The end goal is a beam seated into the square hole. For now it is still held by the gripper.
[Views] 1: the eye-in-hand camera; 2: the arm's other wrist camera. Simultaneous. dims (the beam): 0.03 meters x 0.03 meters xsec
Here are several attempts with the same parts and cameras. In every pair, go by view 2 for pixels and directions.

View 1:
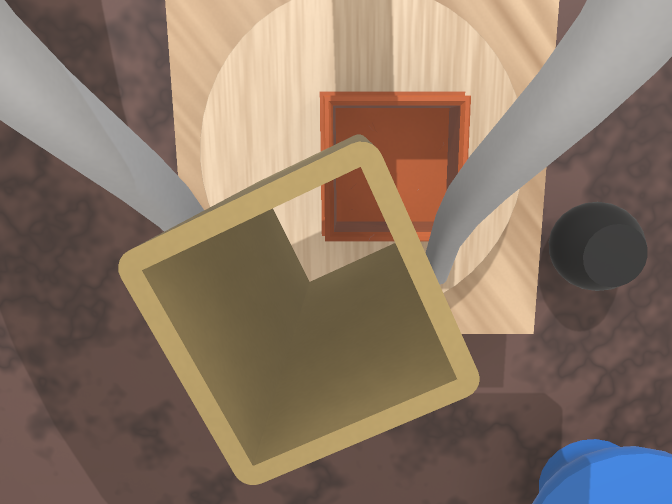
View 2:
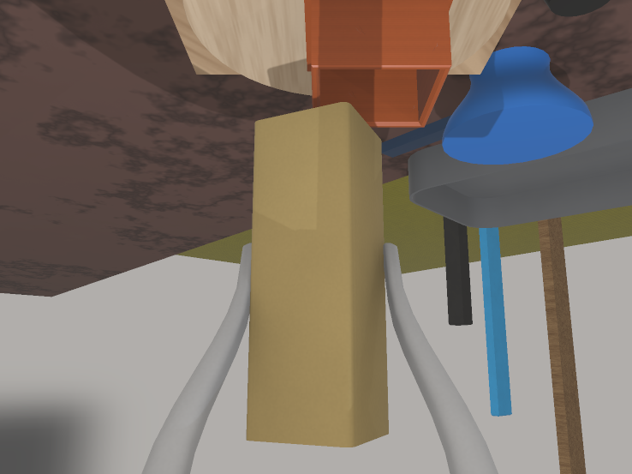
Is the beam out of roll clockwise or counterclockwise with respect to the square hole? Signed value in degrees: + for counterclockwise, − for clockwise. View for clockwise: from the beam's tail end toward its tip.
25
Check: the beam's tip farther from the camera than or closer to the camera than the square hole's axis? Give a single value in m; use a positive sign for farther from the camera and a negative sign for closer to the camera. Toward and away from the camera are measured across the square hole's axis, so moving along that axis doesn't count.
0.0095
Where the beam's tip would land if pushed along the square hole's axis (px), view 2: (320, 117)

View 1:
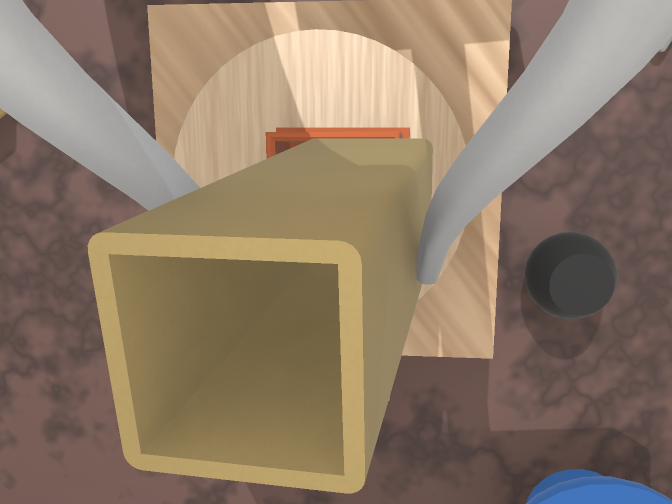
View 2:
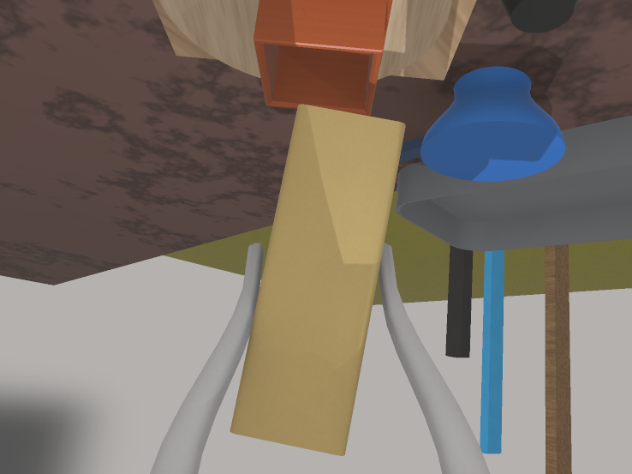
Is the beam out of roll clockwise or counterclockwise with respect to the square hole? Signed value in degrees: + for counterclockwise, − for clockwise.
0
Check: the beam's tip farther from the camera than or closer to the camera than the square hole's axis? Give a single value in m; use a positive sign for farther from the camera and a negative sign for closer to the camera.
-0.0011
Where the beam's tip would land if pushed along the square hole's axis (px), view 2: (354, 83)

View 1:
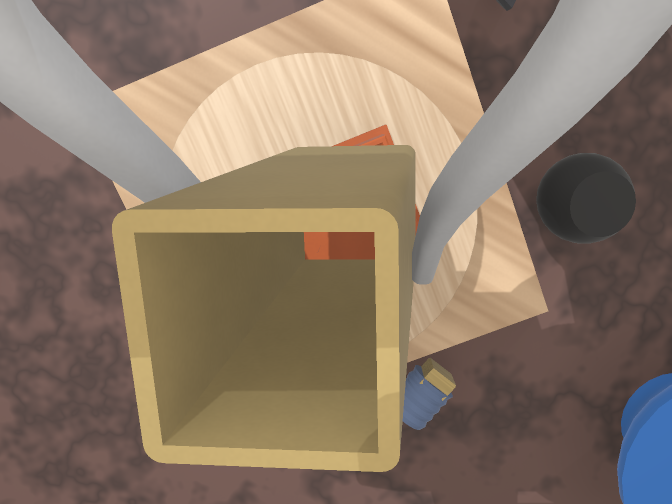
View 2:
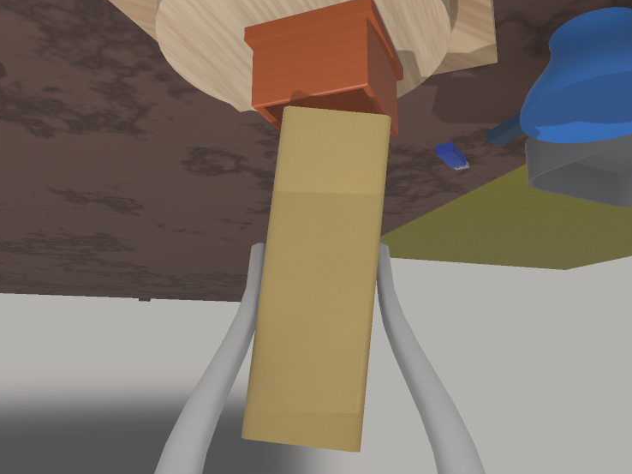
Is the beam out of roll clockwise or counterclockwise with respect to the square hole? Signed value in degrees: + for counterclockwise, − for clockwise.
-20
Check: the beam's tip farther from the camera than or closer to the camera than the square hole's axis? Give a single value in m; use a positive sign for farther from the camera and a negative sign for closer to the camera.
-0.0057
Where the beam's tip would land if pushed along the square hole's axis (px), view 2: (336, 113)
